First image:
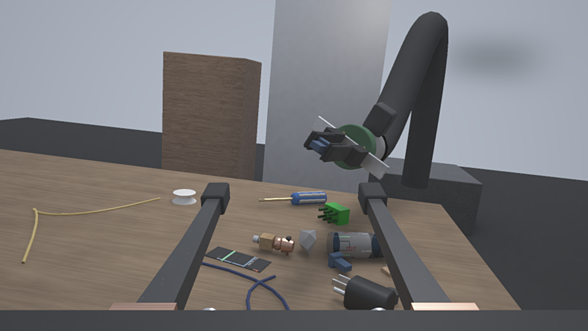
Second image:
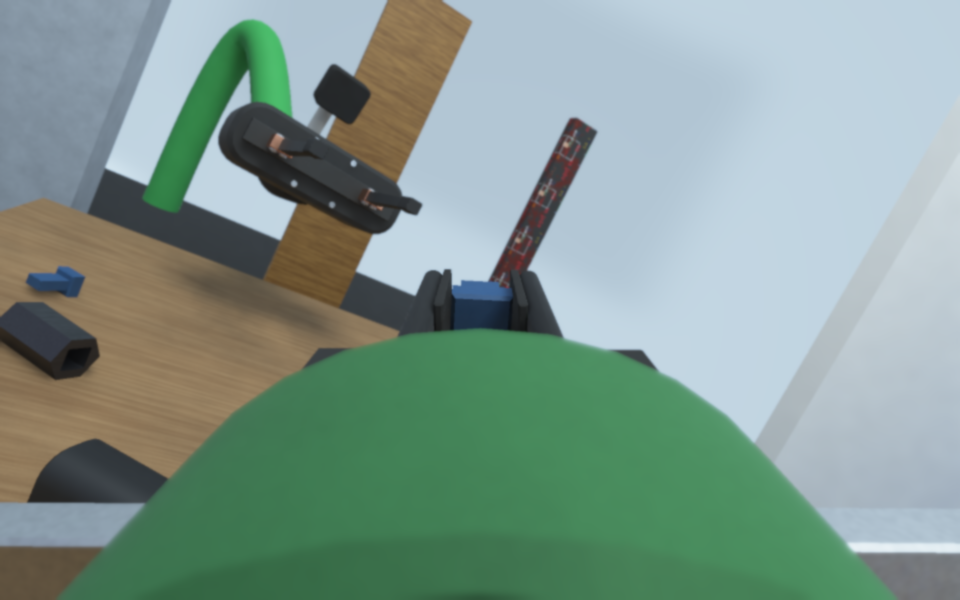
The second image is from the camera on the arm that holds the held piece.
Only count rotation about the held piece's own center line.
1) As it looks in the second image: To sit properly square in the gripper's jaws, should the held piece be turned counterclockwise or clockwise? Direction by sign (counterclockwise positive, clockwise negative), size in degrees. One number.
+3
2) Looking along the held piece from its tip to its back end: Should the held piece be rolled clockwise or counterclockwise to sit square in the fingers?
Clockwise
